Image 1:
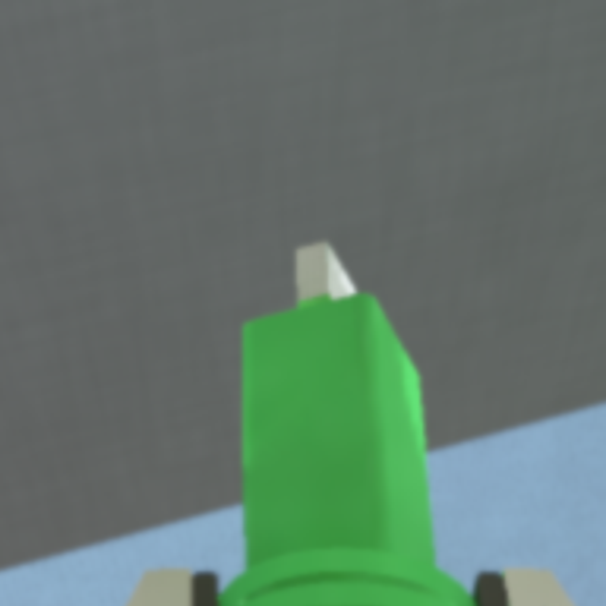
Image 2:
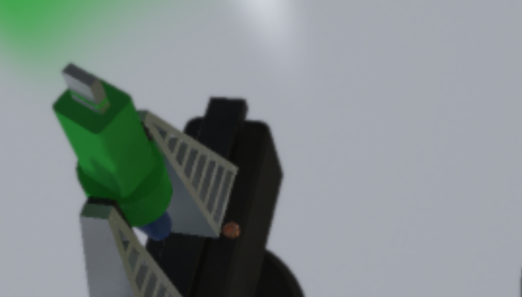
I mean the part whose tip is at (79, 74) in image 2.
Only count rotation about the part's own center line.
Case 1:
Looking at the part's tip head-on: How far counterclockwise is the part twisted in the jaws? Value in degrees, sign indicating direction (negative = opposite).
-23.1
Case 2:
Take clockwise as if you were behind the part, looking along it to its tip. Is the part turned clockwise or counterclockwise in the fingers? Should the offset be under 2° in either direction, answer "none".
Counterclockwise
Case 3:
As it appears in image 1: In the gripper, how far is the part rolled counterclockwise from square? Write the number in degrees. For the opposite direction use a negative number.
+23.1
